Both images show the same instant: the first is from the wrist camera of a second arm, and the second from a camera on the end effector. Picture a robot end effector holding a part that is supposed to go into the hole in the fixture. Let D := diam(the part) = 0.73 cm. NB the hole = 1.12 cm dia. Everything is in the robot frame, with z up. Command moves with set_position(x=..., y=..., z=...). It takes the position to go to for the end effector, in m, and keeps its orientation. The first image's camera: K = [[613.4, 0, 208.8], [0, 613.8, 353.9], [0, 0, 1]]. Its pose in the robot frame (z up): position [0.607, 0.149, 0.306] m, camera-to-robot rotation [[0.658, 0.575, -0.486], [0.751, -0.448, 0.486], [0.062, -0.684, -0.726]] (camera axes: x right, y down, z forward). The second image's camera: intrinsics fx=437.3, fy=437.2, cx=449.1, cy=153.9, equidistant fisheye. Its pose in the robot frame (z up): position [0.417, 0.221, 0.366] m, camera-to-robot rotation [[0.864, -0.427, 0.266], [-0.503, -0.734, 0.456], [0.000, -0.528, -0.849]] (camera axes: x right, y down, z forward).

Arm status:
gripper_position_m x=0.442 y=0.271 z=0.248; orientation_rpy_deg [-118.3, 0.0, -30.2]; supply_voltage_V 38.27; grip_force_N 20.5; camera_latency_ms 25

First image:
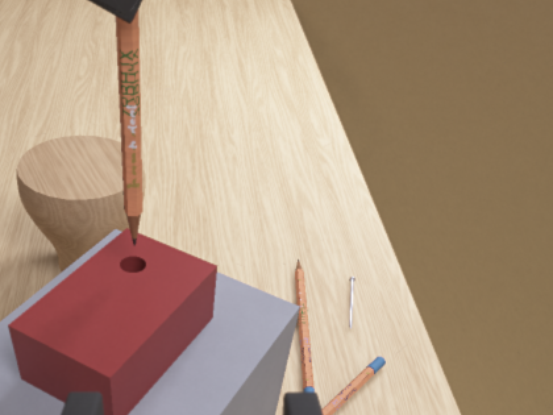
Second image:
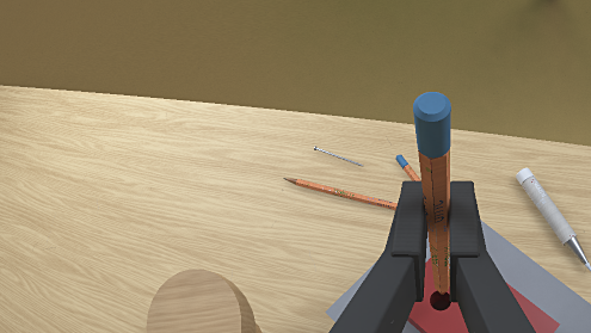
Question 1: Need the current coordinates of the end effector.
x=0.442 y=0.271 z=0.248
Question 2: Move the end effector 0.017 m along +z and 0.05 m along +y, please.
set_position(x=0.442, y=0.321, z=0.265)
